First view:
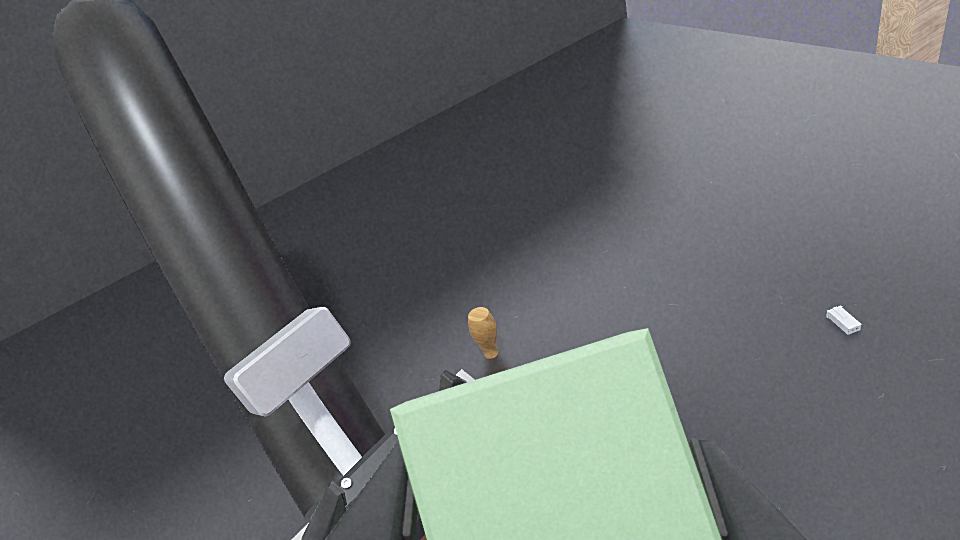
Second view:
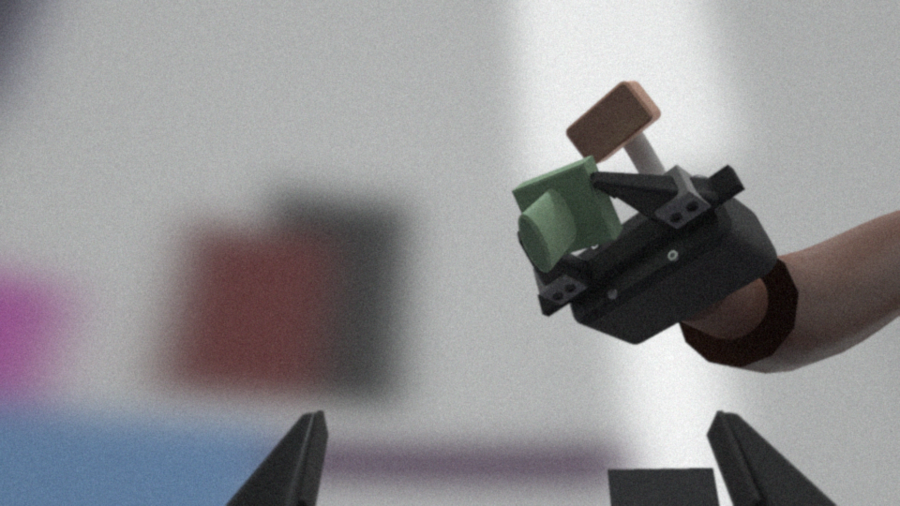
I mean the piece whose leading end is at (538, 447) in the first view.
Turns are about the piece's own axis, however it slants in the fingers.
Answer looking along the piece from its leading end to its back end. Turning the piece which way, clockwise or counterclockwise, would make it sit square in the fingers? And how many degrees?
Counterclockwise, 17 degrees
